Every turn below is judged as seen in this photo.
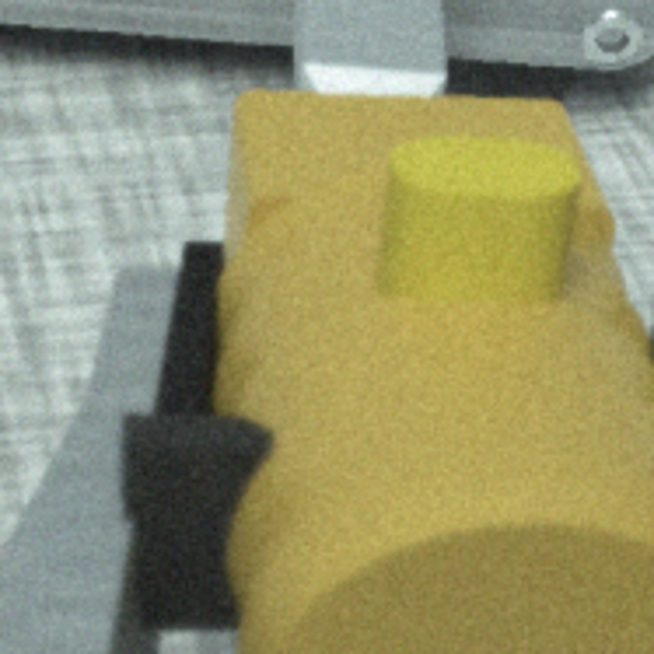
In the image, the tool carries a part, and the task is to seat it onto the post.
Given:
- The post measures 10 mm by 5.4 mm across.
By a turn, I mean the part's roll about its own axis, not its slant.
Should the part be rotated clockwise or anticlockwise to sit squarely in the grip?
Anticlockwise
